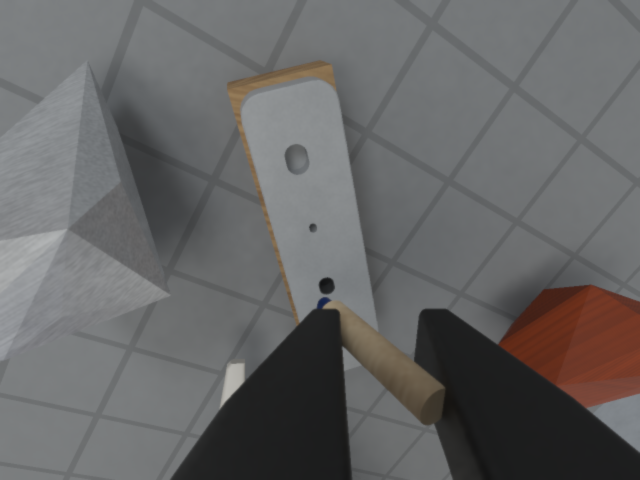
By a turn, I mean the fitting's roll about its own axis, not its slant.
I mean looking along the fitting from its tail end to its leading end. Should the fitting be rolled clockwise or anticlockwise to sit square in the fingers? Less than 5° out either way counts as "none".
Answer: anticlockwise
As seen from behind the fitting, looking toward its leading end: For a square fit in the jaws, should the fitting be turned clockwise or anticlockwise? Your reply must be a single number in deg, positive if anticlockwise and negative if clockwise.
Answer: 11.8
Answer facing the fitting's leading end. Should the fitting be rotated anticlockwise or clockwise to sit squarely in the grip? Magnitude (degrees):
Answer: clockwise, 11.8°
